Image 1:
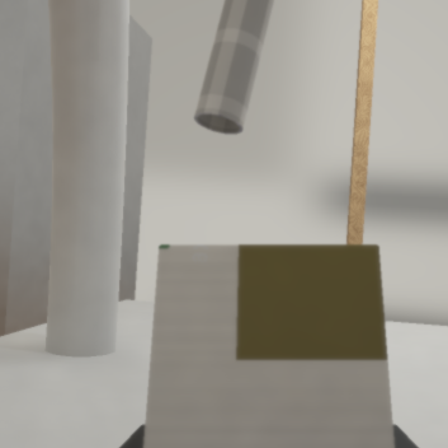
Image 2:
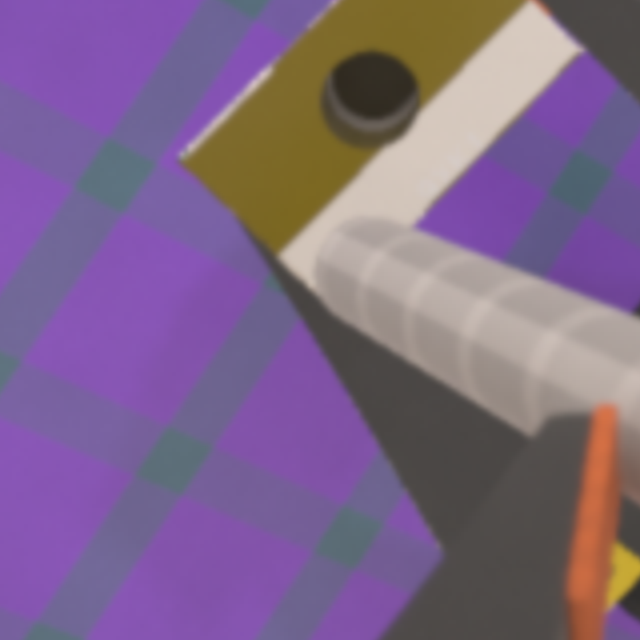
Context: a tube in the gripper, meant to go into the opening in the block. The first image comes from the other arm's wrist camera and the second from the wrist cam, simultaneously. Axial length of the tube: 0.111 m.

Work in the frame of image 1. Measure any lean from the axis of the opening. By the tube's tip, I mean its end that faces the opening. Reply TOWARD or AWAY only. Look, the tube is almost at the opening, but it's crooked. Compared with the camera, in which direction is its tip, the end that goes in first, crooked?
AWAY

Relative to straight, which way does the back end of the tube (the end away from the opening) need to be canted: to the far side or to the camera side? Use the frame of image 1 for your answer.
Far side

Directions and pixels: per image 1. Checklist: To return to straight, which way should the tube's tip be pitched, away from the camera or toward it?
The tip should be pitched 11° toward the camera.

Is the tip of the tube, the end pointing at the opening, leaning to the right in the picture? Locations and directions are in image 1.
No

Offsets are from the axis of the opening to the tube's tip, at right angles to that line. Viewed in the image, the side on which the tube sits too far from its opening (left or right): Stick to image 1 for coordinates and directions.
Left

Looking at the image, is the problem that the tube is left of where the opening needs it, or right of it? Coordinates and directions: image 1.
It's left of it.

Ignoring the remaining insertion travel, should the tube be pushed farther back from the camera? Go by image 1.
Yes.
